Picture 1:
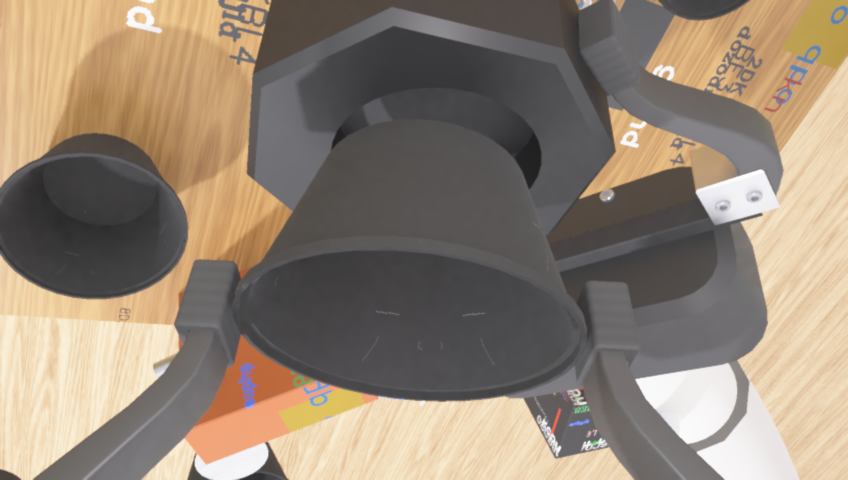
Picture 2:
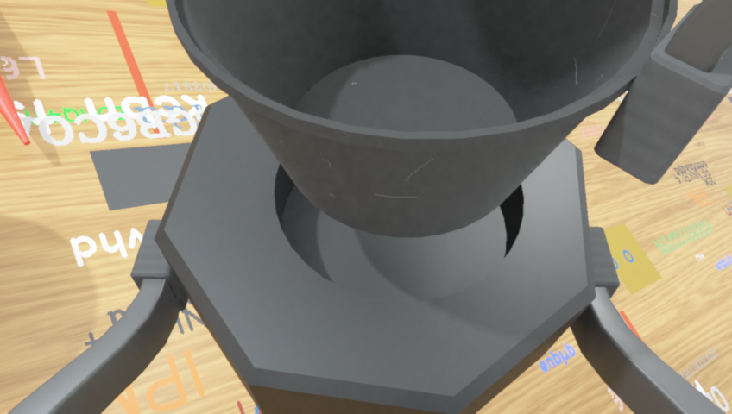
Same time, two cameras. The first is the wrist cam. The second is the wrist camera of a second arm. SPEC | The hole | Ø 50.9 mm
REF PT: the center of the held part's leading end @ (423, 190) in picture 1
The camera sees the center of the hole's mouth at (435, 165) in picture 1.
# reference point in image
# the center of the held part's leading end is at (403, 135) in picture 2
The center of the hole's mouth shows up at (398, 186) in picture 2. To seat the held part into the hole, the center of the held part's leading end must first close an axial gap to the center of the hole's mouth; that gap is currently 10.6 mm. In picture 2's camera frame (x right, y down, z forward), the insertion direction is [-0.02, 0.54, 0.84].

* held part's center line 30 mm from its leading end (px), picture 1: (411, 306)
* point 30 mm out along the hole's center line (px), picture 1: (432, 272)
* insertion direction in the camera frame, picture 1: [0.04, -0.84, 0.54]
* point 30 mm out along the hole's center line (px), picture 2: (413, 78)
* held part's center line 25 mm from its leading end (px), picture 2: (410, 28)
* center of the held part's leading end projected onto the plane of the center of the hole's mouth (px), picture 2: (399, 168)
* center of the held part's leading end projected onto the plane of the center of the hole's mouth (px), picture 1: (424, 155)
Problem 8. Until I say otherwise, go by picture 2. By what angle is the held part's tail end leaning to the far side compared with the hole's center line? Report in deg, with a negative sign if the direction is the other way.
1
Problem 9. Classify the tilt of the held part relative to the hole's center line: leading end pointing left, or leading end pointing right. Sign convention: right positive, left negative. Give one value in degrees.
2
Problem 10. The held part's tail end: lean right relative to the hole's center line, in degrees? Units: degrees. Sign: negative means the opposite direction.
-2
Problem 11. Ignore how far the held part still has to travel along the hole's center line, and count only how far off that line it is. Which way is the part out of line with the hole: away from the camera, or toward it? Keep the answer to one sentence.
It is out of line away from the camera.
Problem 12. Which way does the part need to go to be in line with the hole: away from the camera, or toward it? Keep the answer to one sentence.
It needs to go toward the camera.
